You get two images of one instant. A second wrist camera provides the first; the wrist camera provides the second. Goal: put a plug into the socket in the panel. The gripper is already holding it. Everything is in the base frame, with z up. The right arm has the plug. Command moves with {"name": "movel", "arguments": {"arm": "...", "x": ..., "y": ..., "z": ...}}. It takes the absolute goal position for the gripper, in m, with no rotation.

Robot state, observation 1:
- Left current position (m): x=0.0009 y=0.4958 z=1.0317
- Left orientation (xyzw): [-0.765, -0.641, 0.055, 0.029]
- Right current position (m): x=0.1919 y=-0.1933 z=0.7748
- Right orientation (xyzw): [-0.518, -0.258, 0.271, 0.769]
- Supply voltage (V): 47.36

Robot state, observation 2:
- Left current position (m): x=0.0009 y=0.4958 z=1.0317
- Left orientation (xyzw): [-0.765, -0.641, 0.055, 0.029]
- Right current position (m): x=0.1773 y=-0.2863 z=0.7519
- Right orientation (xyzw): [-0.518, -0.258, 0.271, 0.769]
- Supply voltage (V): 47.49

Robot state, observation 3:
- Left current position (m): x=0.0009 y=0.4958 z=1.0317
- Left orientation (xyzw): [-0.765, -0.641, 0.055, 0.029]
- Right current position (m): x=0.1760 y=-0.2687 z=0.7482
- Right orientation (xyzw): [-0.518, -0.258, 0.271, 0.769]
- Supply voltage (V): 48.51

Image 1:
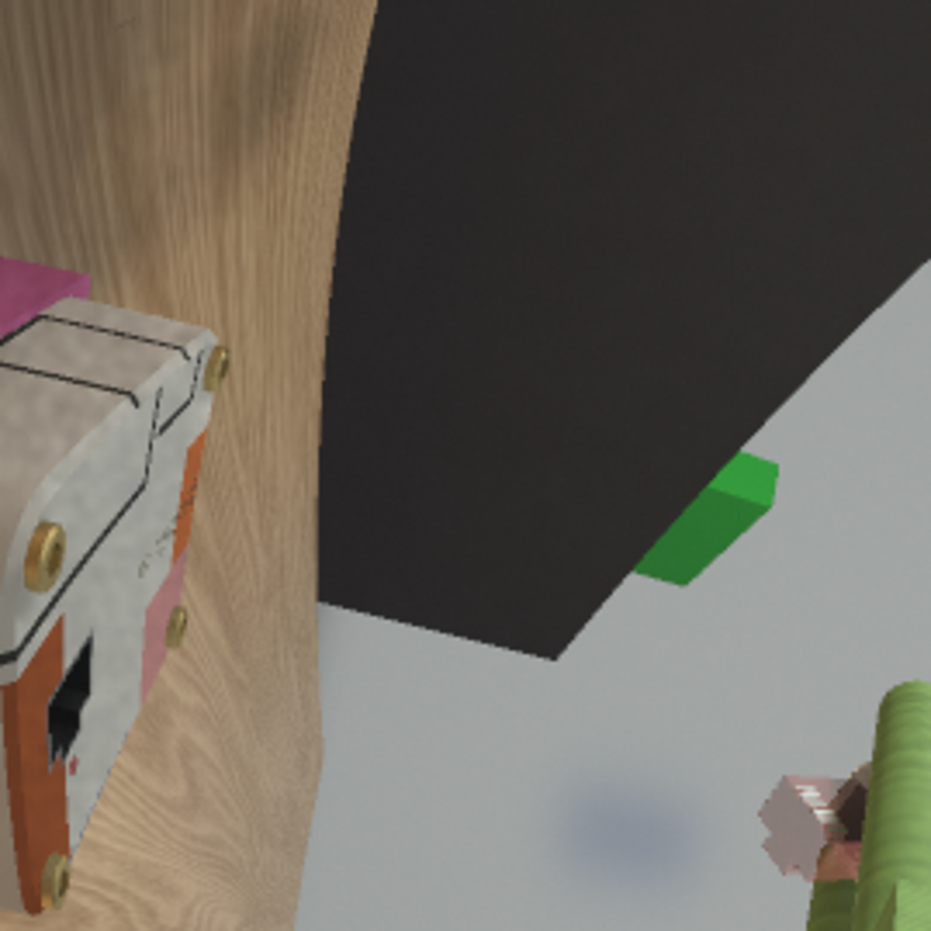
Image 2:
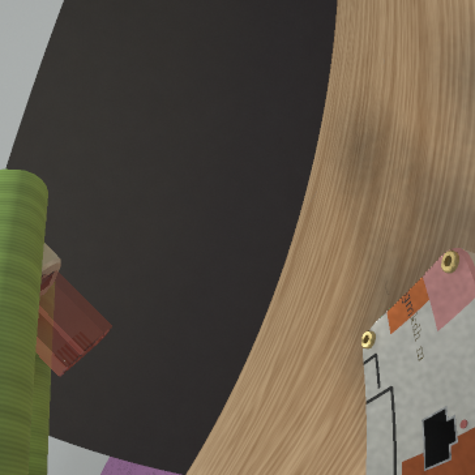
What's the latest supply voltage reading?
48.51 V

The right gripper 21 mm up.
{"name": "movel", "arguments": {"arm": "right", "x": 0.1760, "y": -0.2687, "z": 0.7692}}

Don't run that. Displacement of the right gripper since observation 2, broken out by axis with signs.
x=-0.0013 y=0.0176 z=-0.0037
